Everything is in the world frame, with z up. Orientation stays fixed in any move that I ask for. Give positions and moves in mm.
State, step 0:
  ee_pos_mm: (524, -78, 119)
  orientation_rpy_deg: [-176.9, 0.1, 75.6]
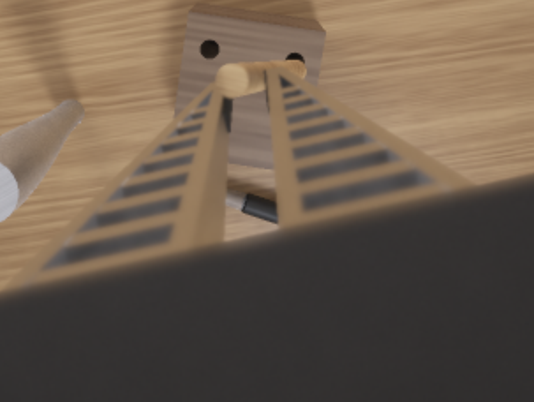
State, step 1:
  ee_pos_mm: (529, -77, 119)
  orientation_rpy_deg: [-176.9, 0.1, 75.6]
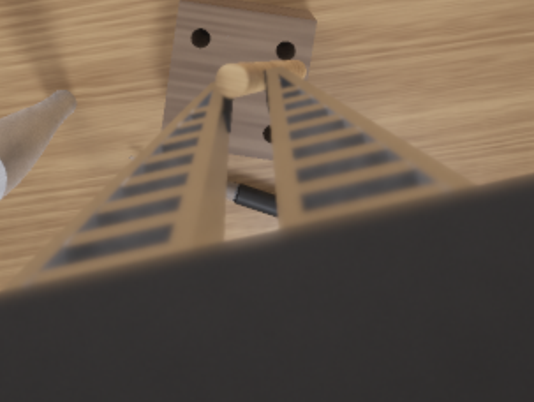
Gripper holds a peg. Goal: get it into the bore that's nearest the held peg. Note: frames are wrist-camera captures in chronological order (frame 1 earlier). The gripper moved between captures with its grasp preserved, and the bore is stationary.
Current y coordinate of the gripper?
-77

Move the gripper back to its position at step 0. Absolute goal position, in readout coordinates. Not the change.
(524, -78, 119)
